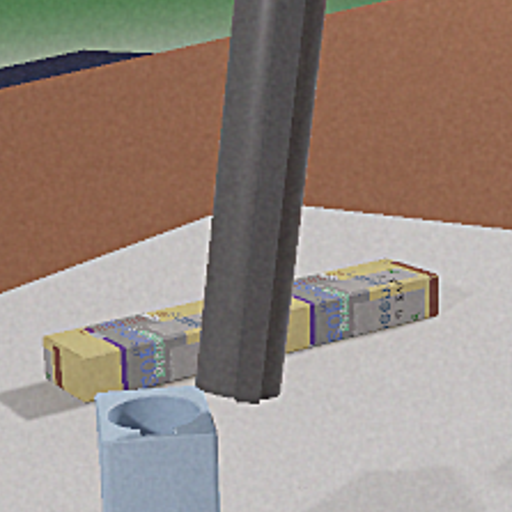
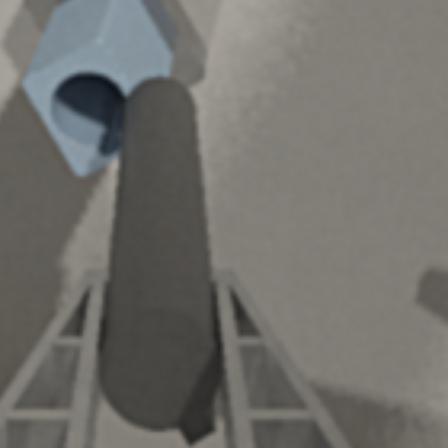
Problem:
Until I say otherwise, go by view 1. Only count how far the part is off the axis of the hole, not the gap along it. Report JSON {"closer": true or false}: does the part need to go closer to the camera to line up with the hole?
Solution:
{"closer": false}

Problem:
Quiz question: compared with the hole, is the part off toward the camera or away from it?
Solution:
Toward it

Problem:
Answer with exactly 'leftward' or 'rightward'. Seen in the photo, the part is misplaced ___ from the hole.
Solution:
rightward

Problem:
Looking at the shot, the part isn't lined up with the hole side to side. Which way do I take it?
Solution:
Left

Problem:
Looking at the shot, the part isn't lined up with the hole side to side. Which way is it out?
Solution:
Right

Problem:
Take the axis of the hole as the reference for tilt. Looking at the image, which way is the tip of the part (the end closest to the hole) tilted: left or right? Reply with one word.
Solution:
left

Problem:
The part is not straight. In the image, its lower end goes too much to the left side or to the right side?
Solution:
left

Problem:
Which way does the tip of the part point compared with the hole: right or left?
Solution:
Left

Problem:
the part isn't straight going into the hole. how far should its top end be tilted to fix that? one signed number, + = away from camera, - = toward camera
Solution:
-6°

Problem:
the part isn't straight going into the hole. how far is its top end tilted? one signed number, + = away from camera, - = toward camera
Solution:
+6°
